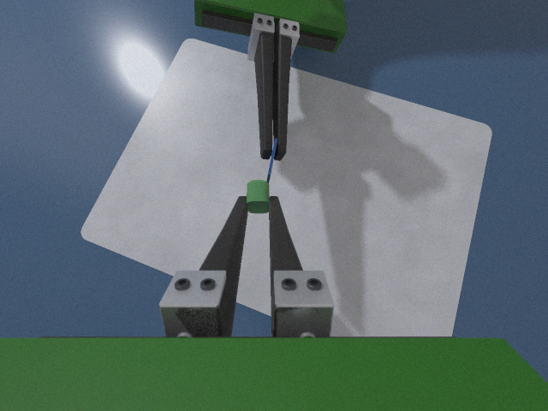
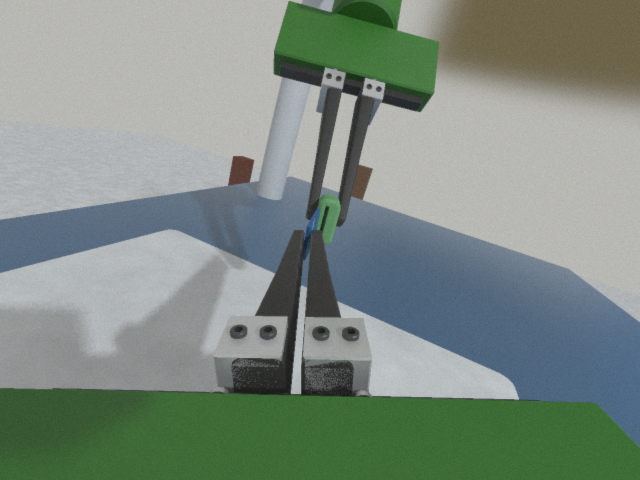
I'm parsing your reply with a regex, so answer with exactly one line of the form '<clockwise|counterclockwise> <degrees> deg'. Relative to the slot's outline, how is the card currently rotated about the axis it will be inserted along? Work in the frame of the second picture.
counterclockwise 4.4 deg
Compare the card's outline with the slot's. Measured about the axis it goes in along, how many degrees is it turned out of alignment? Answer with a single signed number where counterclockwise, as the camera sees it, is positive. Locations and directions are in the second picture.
+4.4 degrees
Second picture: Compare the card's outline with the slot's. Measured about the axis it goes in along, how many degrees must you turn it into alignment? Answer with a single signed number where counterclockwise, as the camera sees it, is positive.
-4.4 degrees
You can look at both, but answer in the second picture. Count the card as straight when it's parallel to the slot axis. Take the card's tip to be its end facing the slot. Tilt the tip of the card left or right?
Left
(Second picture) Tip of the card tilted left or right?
Right
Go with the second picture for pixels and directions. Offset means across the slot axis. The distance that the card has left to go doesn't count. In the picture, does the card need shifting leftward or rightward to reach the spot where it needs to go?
It needs shifting rightward.
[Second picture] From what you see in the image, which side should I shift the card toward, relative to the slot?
The right
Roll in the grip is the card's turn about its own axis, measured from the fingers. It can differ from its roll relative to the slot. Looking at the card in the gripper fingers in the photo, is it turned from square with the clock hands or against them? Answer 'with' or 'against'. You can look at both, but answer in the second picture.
with
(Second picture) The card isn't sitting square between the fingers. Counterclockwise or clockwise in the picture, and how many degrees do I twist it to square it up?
Counterclockwise, 7.9°
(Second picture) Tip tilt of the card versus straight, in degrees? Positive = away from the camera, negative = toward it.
-3.9°
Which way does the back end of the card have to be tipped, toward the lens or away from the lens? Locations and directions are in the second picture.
Toward the lens
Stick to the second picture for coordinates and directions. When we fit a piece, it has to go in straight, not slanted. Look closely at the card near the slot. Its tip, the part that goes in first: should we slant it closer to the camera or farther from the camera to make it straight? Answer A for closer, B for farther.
B
